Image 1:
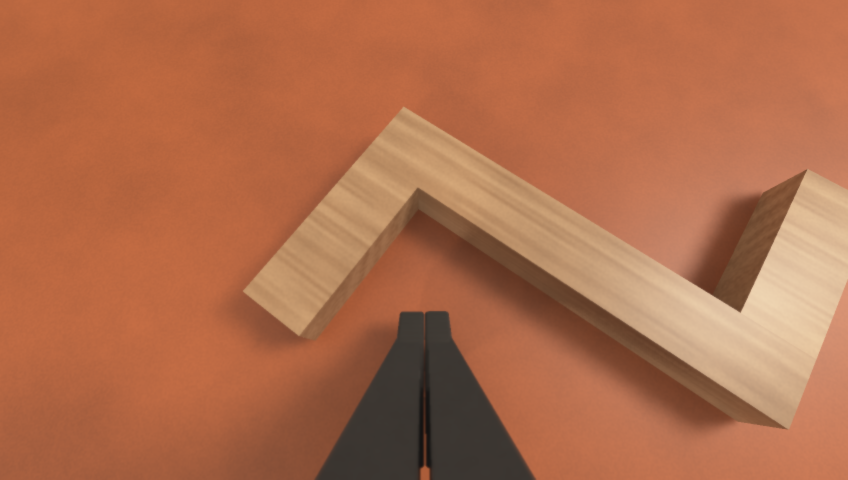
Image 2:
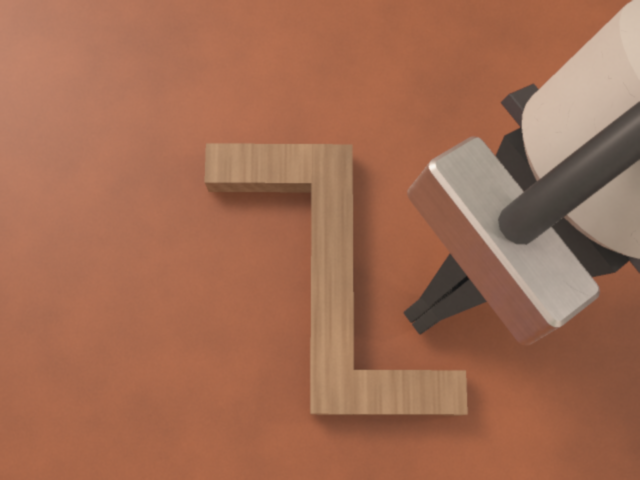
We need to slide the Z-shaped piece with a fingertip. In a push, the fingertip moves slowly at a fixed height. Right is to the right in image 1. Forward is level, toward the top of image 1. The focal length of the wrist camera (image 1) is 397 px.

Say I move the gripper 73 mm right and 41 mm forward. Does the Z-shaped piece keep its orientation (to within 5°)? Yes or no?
Yes

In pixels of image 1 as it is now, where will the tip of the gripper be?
(659, 204)
